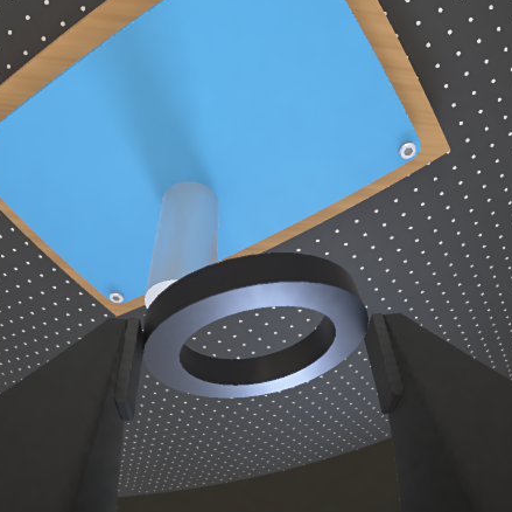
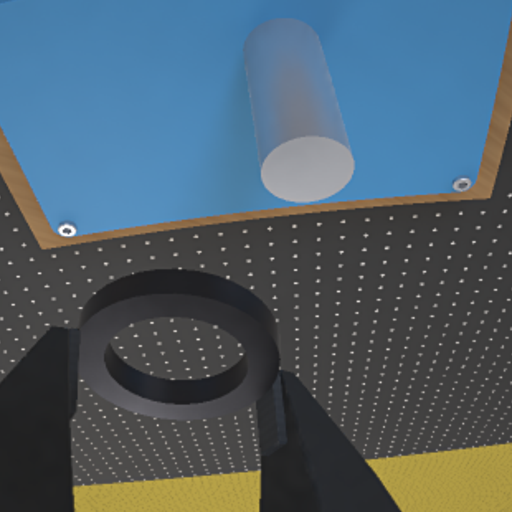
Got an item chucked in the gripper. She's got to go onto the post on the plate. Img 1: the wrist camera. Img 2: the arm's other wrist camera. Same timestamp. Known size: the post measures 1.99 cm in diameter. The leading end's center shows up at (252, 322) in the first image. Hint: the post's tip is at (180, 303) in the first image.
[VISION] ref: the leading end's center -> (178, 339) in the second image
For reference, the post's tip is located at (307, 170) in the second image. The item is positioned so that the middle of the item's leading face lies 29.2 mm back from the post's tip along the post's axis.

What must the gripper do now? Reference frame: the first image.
Swing the item's rear end 8° left and 5° closer to the camera, pivoting on its leading end. Shift the item 16 mm left and 30 mm farther from the camera. Then slide it straight on.
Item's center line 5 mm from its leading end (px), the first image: (257, 344)
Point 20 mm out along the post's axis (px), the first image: (174, 363)
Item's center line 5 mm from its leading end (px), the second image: (176, 358)
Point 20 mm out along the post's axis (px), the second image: (321, 243)
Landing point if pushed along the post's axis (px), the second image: (174, 230)
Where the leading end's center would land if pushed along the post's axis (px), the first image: (247, 225)
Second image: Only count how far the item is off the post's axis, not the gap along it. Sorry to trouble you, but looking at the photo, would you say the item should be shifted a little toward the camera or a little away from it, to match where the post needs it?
toward
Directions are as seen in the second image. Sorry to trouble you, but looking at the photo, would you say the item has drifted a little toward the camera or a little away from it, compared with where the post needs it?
away
